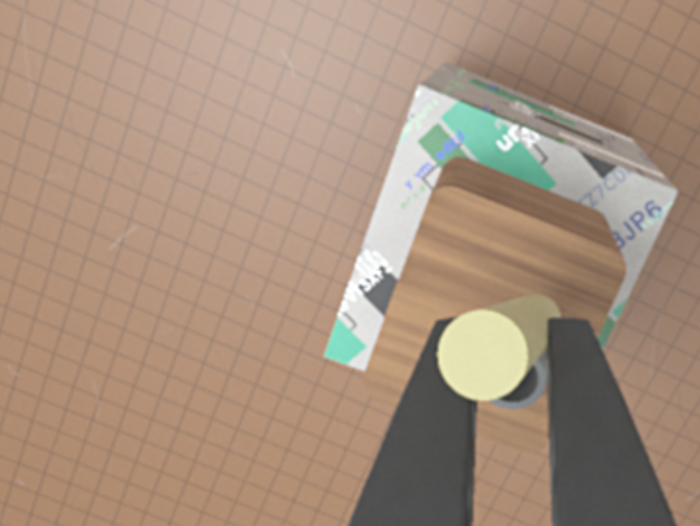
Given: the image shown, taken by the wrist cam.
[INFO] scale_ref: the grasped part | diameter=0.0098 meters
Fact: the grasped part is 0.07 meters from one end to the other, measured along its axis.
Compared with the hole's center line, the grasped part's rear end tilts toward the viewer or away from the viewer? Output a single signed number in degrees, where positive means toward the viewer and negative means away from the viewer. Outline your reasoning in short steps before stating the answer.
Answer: Tip at (535, 320)
50 mm back along its center line: (504, 340)
If it were straight, that would be at (544, 444)
The difference has a component of 97.8 px toward the viewer
At about 6.83 px/mm, that's 97.8 / 6.83 = 14.3 mm
Its rear end leans asin(14.3 / 50) = 17° that way, so its tip points away from the viewer
Final answer: 17

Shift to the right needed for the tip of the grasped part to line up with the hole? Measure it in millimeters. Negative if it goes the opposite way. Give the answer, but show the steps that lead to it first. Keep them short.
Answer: Tip at (535, 320), hole at (512, 379)
Gap along the axis ≈ 2.9 mm
Pushed straight in, it lands at (534, 315)
Its miss has a component of 24.0 px to the right
Scale that way ≈ 5.14 px/mm
Offset = 24.0 / 5.14 = 4.7 mm
Final answer: -4.7

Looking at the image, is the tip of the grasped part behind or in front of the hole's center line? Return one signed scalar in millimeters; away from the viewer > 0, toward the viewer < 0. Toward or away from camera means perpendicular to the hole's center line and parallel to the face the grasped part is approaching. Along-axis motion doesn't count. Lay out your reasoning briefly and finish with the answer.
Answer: Tip at (535, 320), hole at (512, 379)
Gap along the axis ≈ 2.9 mm
Pushed straight in, it lands at (534, 315)
Its miss has a component of 63.2 px toward the viewer
Scale that way ≈ 4.79 px/mm
Offset = 63.2 / 4.79 = 13.2 mm
Final answer: -13.2
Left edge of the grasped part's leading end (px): (509, 321)
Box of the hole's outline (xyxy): [487, 355, 538, 402]
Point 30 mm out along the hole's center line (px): (512, 451)
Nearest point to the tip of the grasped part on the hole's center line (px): (512, 385)
